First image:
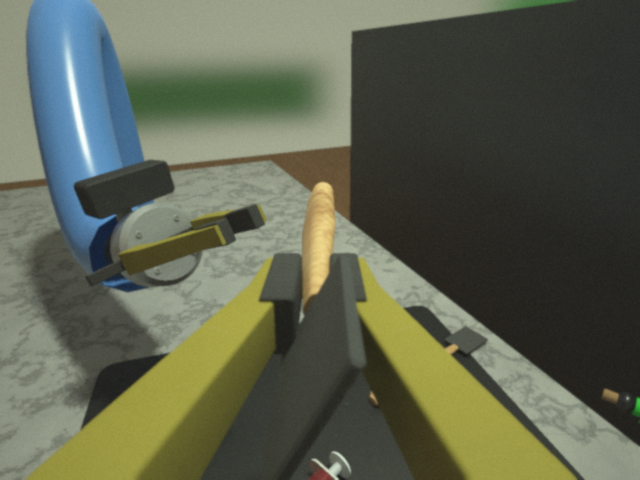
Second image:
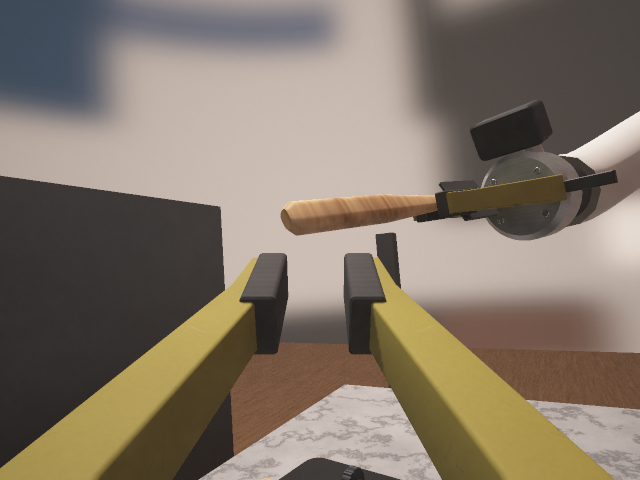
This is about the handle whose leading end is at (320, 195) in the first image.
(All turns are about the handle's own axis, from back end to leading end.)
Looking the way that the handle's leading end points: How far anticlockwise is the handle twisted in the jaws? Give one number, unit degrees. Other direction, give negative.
-28

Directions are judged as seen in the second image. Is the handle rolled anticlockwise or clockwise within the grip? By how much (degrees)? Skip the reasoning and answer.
anticlockwise, 28°
